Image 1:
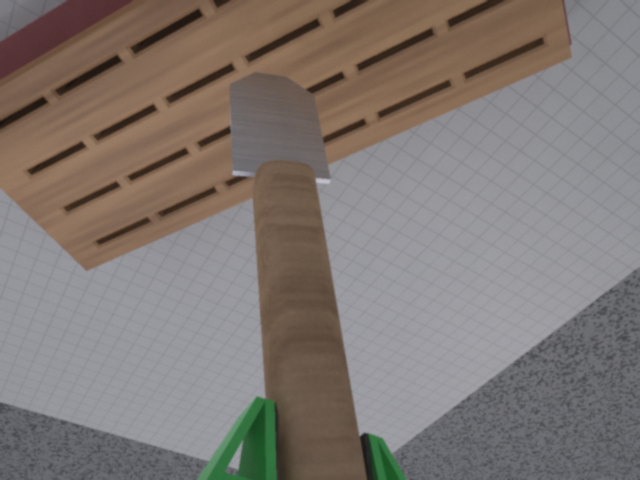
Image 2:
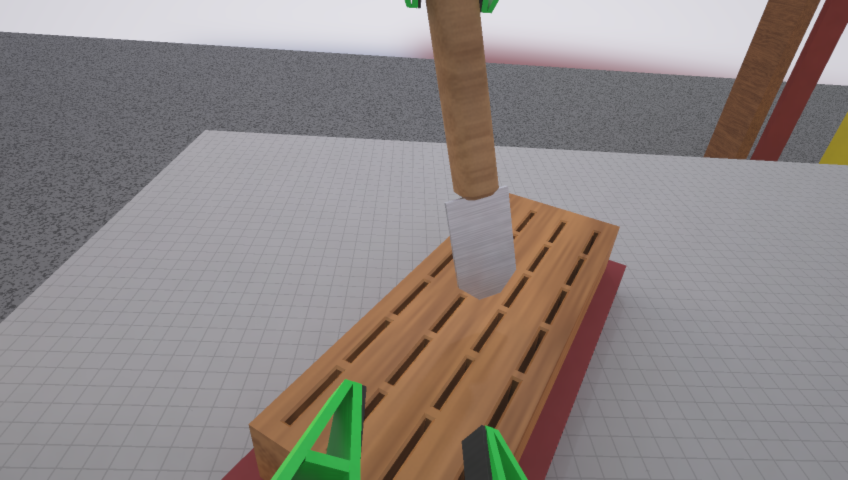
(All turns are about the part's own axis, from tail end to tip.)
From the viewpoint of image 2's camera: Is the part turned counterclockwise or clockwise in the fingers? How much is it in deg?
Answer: Counterclockwise, 17°
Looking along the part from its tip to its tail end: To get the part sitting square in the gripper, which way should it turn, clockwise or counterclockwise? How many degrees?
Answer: Counterclockwise, 17°
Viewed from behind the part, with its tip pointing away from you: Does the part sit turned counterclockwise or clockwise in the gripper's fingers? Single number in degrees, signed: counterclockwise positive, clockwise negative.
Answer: 17
